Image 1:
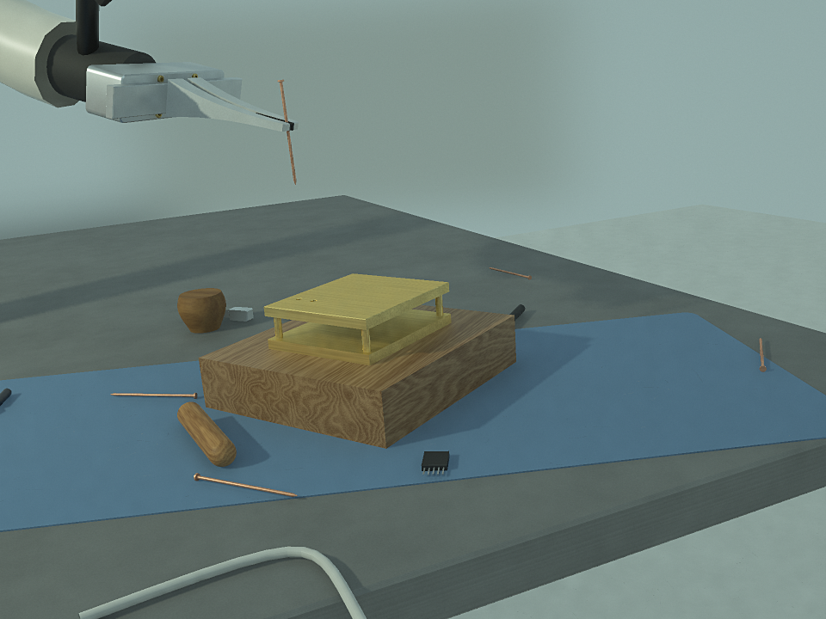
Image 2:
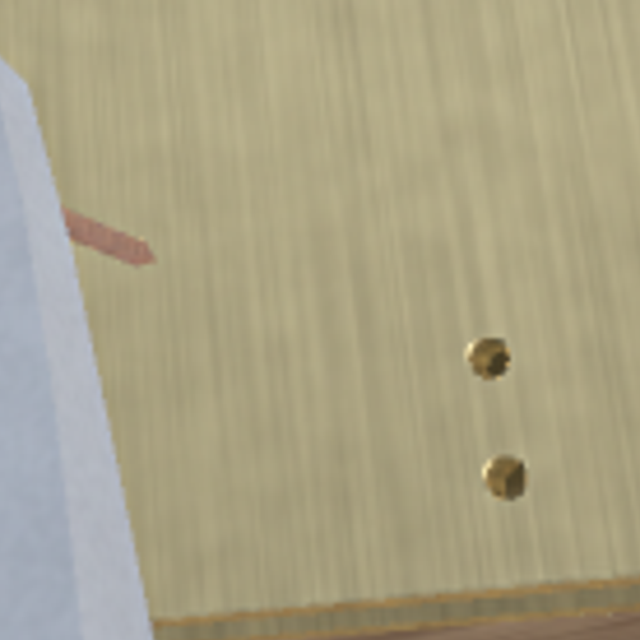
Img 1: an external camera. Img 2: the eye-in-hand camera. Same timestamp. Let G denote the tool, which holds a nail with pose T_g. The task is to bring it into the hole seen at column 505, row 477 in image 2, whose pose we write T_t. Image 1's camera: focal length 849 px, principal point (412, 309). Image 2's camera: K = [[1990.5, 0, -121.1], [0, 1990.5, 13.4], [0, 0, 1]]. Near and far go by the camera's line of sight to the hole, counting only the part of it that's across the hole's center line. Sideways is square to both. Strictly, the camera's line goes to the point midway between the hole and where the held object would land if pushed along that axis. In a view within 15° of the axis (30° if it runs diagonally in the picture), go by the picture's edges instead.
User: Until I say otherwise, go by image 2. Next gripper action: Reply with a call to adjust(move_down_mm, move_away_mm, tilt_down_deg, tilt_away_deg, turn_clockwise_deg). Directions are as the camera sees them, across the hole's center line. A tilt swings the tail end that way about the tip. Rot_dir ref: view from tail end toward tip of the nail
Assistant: adjust(2.6, -5.2, -3, 1, 0)
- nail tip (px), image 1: (295, 185)
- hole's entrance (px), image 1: (299, 299)
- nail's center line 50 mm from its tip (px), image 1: (284, 105)
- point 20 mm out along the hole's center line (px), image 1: (296, 269)
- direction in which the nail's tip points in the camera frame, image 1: [0.11, 0.97, 0.23]
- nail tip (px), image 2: (155, 260)
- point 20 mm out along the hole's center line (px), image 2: (442, 445)
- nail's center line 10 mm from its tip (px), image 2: (93, 234)
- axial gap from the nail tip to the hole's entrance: 75.8 mm
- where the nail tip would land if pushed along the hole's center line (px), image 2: (471, 430)
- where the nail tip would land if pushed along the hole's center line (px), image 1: (307, 298)
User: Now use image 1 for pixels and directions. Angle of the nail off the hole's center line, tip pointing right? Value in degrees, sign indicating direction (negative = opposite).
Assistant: +2
